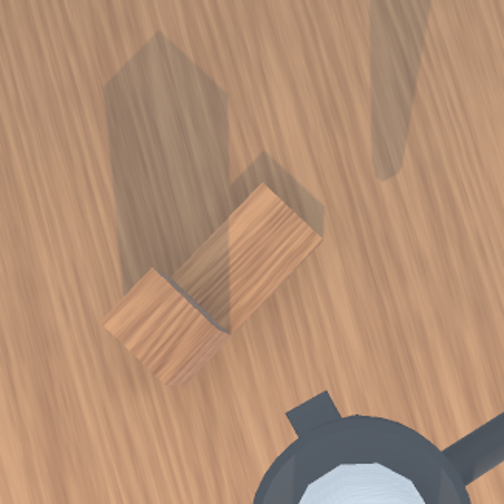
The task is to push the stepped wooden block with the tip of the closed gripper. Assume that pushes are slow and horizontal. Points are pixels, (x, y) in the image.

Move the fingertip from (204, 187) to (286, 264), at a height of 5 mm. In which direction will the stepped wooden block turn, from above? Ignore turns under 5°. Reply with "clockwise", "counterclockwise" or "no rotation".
clockwise
